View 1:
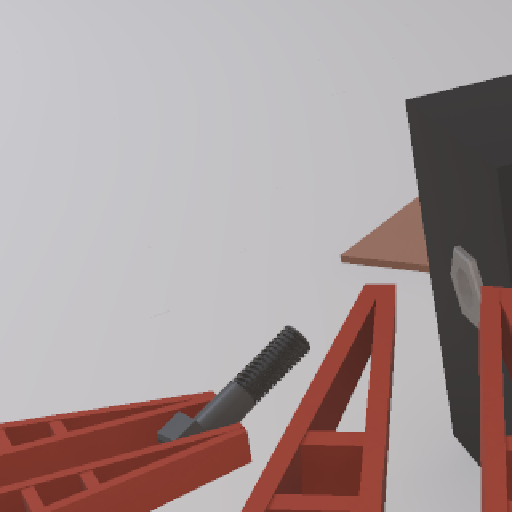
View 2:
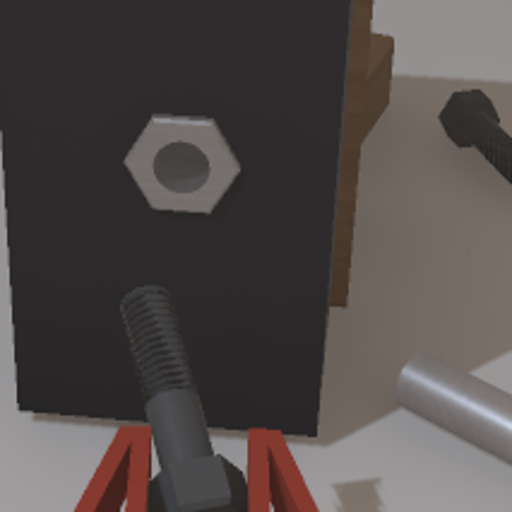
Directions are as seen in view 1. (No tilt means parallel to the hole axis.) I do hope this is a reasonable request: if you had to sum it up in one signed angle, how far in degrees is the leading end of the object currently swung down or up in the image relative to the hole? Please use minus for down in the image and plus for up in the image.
+28°
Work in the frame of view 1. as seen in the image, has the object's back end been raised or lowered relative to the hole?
it's been lowered.
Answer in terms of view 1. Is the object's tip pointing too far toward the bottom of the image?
No
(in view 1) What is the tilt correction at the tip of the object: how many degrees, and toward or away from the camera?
10° toward the camera
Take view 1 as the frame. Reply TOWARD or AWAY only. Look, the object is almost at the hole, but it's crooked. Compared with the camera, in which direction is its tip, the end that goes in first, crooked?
AWAY
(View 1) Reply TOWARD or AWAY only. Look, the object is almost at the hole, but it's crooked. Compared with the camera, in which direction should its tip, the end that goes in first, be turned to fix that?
TOWARD
